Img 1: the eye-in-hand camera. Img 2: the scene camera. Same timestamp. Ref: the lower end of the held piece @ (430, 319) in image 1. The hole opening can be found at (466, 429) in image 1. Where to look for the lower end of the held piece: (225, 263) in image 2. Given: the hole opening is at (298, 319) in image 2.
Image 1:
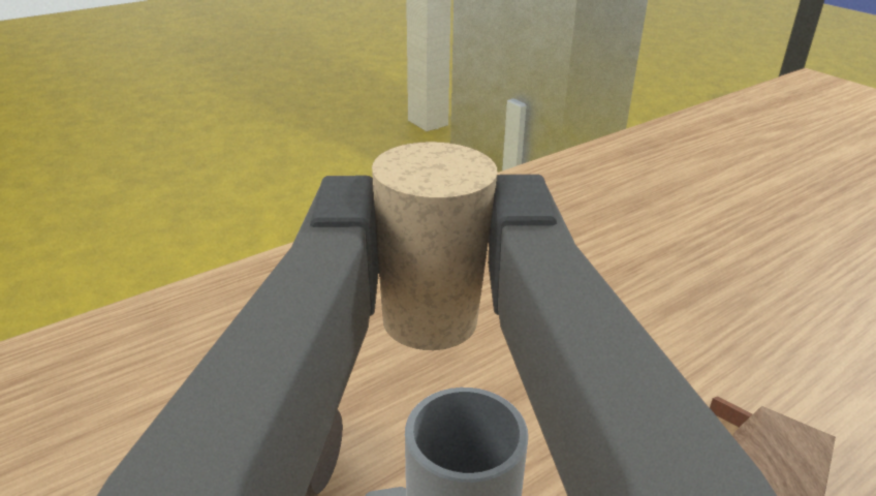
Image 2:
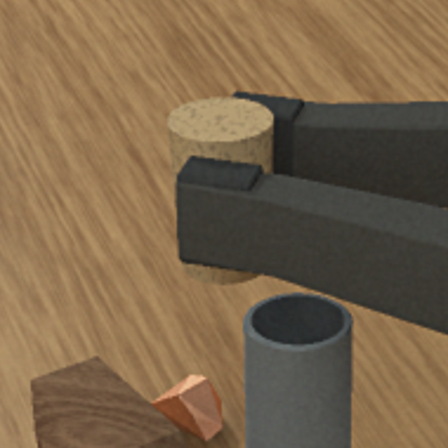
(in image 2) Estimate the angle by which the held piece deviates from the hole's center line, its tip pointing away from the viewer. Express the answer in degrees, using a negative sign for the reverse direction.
-1

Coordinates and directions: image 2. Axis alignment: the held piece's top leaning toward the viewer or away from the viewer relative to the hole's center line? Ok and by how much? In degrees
1° away

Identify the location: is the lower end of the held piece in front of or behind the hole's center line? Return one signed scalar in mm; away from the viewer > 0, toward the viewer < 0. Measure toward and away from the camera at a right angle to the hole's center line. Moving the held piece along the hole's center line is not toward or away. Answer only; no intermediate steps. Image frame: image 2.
-2.7
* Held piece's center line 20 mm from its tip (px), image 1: (432, 232)
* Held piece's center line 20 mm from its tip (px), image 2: (222, 177)
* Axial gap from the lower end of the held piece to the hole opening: 15.8 mm
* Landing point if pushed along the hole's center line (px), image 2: (226, 327)
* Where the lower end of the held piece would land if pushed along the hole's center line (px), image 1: (429, 378)
